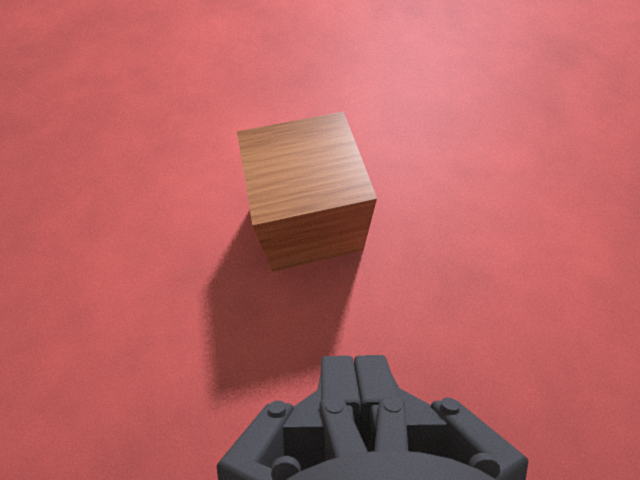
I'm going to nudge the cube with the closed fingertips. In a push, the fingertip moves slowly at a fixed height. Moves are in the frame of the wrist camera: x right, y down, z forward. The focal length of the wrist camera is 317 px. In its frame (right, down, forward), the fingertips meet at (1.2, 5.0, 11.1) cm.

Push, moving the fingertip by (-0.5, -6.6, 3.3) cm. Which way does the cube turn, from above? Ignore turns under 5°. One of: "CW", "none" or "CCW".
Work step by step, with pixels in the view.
The push goes from (353, 382) to (334, 204).
In the view, it goes mostly up.
The center of mass is at (305, 196).
The push's line passes right of the center of mass.
Pushing up, right of the center of mass, turns it counterclockwise.
Answer: CCW

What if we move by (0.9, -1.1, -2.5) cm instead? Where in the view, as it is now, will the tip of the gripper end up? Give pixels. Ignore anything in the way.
(395, 383)

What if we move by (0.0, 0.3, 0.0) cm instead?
(353, 392)

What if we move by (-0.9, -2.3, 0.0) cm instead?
(328, 315)

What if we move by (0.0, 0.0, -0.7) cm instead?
(355, 391)
